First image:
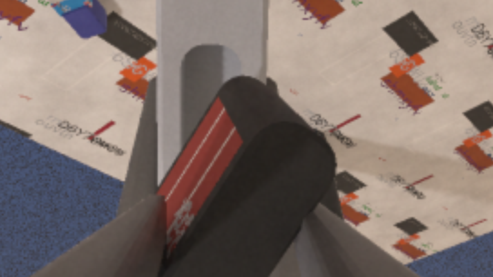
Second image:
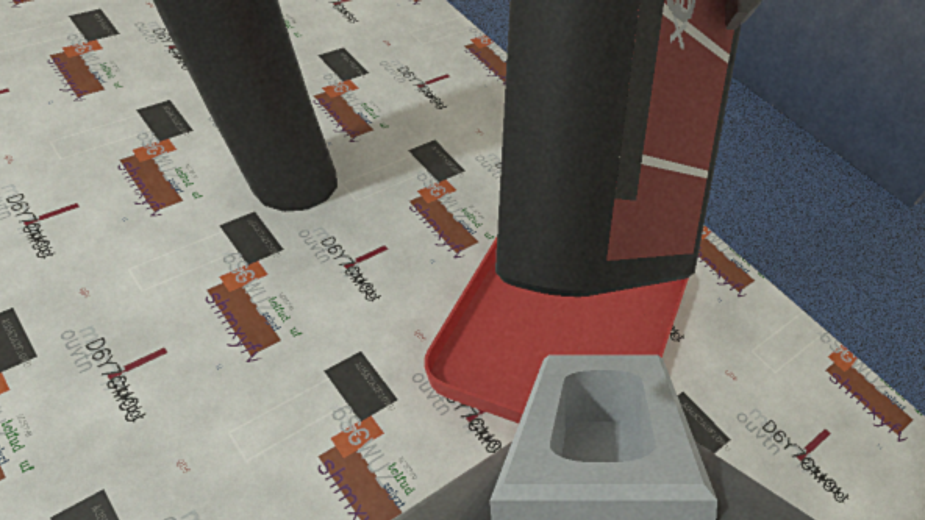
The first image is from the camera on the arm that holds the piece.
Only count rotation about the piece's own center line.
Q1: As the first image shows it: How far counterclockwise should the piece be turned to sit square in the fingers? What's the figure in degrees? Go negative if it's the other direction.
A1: 31.7
